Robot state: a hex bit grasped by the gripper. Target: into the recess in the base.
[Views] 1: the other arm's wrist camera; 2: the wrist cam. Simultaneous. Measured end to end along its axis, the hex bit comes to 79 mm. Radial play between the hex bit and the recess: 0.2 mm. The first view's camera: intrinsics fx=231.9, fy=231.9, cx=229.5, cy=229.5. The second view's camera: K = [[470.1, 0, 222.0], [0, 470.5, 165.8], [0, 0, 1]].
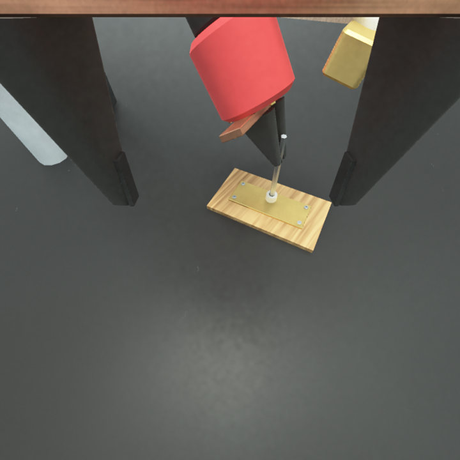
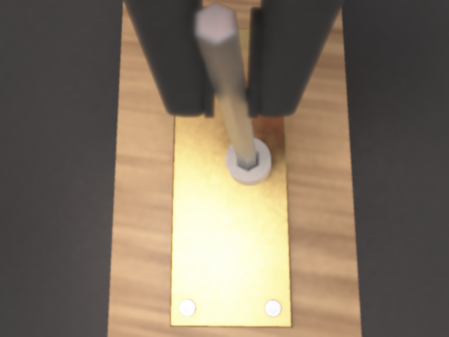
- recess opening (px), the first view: [271, 194]
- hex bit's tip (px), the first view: [272, 194]
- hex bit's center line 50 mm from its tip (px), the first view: [278, 161]
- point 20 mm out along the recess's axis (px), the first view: [274, 182]
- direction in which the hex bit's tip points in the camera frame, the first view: [0.02, 0.54, 0.84]
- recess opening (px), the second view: [248, 159]
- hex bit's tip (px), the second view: [247, 159]
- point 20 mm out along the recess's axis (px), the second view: [243, 141]
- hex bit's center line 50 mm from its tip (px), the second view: [233, 99]
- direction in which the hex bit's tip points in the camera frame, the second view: [0.10, 0.21, 0.97]
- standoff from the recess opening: 0.2 mm
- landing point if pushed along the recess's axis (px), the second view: [247, 159]
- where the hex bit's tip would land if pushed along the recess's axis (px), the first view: [271, 194]

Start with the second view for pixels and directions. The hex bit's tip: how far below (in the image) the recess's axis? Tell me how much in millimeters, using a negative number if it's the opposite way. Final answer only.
0.2

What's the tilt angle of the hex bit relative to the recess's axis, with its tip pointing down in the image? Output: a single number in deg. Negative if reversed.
0
